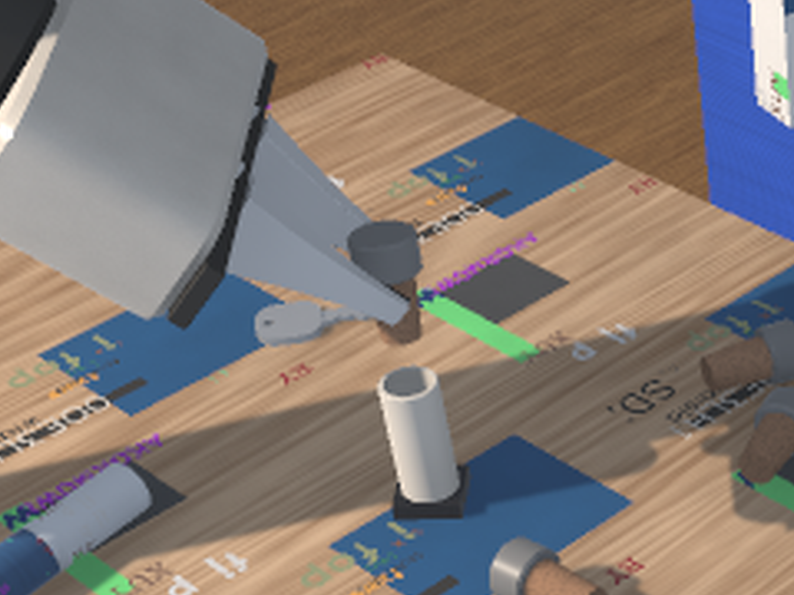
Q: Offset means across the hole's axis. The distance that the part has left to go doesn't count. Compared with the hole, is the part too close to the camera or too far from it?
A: Too close
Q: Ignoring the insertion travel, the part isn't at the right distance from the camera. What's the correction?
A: Move it farther from the camera.
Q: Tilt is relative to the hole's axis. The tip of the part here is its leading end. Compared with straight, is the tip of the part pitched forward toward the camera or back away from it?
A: The tip is pitched forward toward the camera.
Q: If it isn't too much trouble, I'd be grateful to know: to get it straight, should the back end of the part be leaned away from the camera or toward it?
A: Toward
